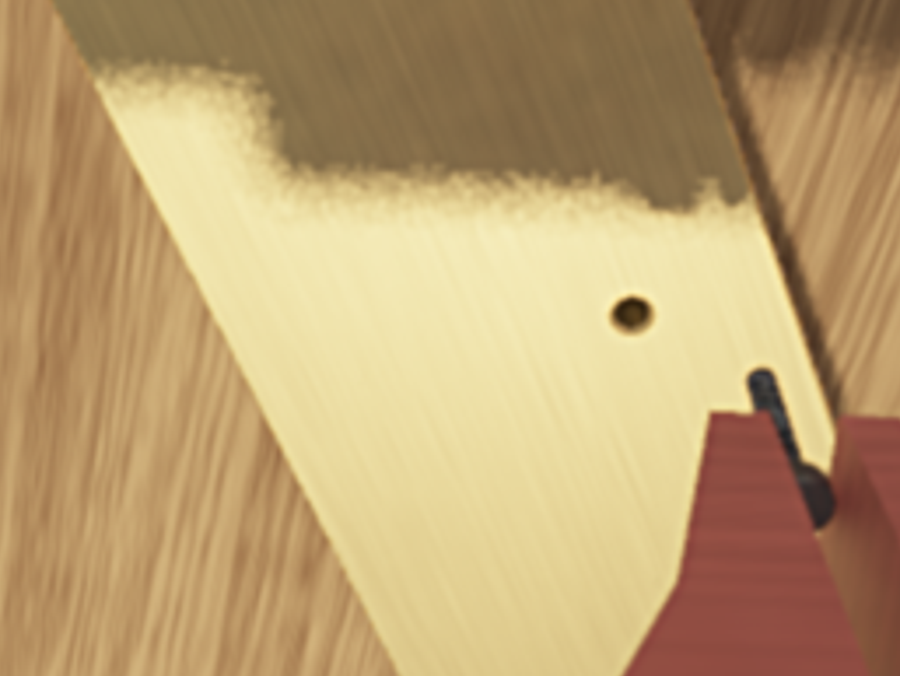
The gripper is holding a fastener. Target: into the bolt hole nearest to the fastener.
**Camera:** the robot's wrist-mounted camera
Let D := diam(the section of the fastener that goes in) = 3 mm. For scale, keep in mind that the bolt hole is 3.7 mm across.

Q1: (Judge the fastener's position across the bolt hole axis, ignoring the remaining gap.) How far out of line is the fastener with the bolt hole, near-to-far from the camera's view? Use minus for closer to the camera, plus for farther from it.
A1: -4 mm

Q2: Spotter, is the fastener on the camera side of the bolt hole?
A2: Yes

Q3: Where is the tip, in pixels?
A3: x=760, y=379

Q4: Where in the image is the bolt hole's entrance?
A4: x=632, y=315

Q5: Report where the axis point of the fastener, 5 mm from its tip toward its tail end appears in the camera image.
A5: x=769, y=408

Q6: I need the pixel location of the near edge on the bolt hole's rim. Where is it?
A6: x=628, y=300

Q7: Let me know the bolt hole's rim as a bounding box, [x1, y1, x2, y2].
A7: [613, 299, 650, 331]

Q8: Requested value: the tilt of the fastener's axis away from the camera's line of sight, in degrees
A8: 31

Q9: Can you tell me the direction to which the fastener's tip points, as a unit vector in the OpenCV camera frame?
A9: [0.02, -0.46, 0.89]

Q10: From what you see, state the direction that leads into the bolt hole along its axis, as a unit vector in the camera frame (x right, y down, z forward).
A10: [0.01, -0.47, 0.88]

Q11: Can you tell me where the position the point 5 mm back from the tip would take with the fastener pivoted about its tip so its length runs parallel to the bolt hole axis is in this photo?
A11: x=770, y=409

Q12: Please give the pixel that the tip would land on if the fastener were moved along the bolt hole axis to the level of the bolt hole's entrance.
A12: x=722, y=254
